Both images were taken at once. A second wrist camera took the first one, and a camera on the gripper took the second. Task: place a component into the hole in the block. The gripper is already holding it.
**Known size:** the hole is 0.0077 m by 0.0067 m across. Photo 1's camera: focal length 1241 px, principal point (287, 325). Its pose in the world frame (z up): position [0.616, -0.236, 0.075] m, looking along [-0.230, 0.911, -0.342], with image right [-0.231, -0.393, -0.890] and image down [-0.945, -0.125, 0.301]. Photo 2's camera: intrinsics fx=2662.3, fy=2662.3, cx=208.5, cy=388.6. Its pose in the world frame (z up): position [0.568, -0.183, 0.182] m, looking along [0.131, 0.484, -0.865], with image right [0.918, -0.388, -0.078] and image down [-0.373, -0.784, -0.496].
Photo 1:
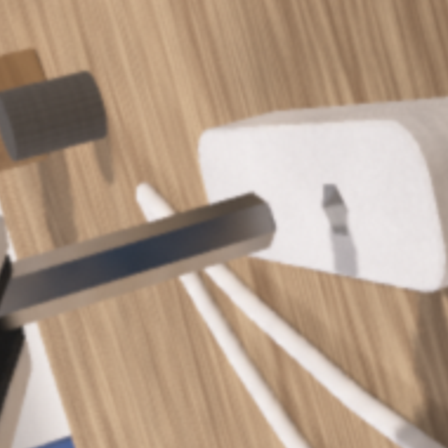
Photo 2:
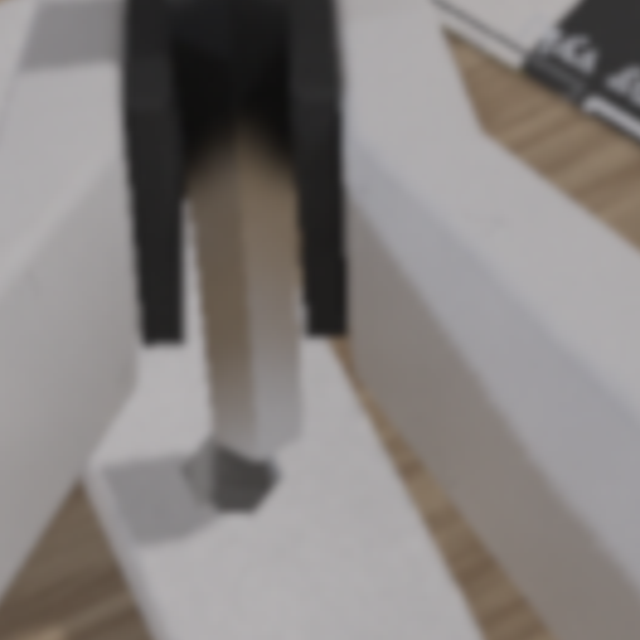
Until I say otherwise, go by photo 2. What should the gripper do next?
Tilt the component's rear end 3 degrees to the far side, pivoting on its tip. Roll it 21 degrees counterclockwise, as seen from its rear end. Shift the component 2.3 mm left and 1.6 mm to the far side. Then push it straight in.
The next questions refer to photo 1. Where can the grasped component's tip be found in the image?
(264, 218)
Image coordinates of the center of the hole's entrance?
(335, 209)
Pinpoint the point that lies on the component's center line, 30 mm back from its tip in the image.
(28, 290)
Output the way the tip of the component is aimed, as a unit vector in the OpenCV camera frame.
[0.87, -0.30, 0.40]
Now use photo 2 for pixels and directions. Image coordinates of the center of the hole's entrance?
(232, 472)
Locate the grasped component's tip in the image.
(257, 418)
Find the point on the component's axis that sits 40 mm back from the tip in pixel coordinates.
(234, 98)
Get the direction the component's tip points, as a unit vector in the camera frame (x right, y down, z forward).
[0.05, 0.45, 0.89]
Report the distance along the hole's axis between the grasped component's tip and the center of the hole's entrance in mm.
10.3 mm
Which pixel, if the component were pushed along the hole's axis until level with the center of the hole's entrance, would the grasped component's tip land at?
(266, 487)
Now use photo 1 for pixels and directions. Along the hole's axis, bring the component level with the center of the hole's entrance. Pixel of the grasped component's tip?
(339, 196)
